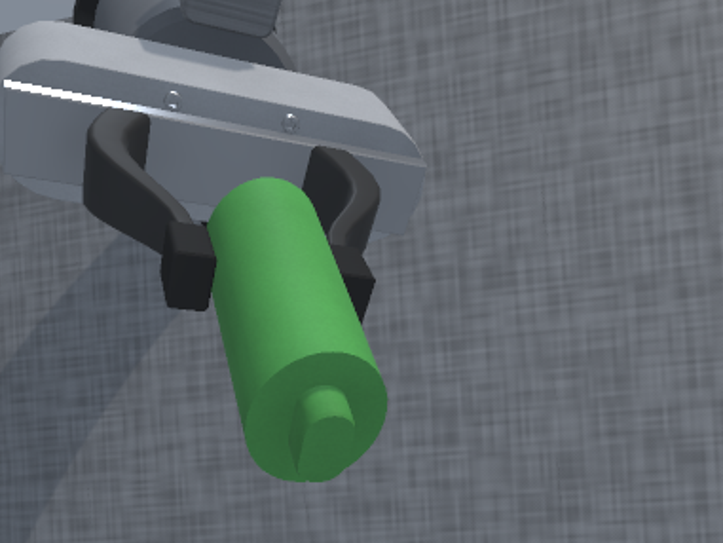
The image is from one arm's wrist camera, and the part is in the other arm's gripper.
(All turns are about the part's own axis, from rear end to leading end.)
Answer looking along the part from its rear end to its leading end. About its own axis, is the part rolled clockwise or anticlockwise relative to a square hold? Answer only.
Clockwise

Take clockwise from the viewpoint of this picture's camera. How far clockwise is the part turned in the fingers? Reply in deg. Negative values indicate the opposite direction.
-6

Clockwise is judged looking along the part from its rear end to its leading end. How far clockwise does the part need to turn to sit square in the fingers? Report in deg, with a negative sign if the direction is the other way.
-6

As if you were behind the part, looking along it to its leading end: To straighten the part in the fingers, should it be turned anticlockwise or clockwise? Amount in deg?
6° anticlockwise

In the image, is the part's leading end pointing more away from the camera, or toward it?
Toward
